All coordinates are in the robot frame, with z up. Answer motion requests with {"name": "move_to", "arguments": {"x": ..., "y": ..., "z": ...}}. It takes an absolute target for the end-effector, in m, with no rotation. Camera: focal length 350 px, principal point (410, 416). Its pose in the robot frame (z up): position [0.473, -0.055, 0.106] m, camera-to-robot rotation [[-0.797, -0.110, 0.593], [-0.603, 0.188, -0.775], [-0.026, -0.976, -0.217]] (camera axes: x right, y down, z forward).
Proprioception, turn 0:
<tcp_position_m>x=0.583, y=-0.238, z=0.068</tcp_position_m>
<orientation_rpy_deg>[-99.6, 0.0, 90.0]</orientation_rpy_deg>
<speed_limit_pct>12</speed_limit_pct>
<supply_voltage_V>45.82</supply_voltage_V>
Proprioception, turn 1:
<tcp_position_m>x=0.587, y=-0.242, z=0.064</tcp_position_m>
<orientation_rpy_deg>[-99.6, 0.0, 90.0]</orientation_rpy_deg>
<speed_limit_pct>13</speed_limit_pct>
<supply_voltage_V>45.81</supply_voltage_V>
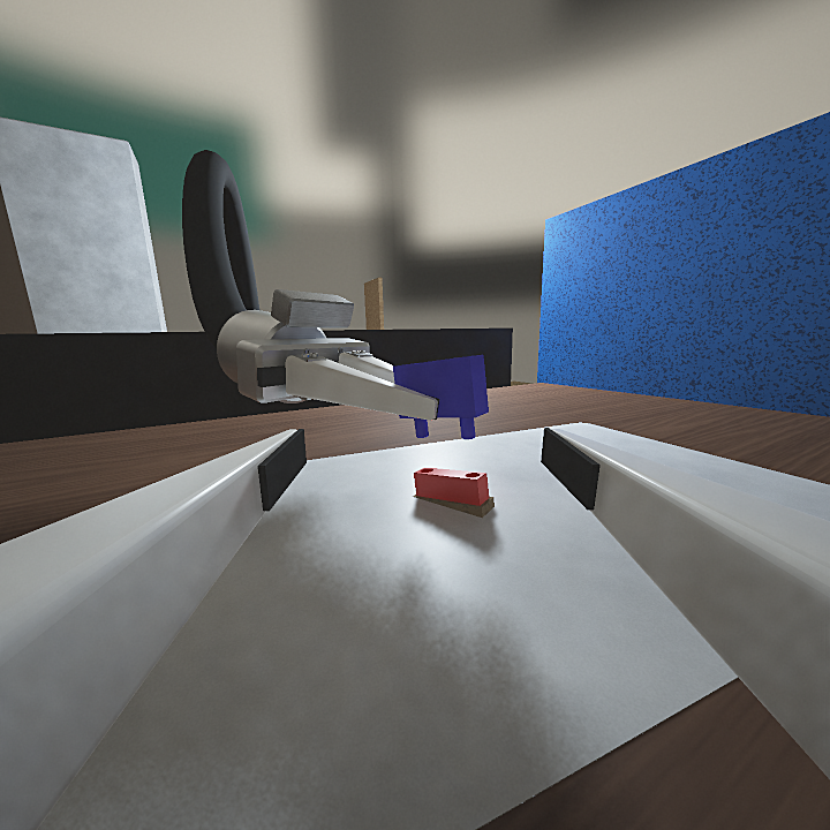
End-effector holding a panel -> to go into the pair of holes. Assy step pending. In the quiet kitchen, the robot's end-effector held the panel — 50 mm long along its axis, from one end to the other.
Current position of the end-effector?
x=0.587, y=-0.242, z=0.064
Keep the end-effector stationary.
{"name": "move_to", "arguments": {"x": 0.587, "y": -0.242, "z": 0.064}}
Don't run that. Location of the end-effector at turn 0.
x=0.583, y=-0.238, z=0.068
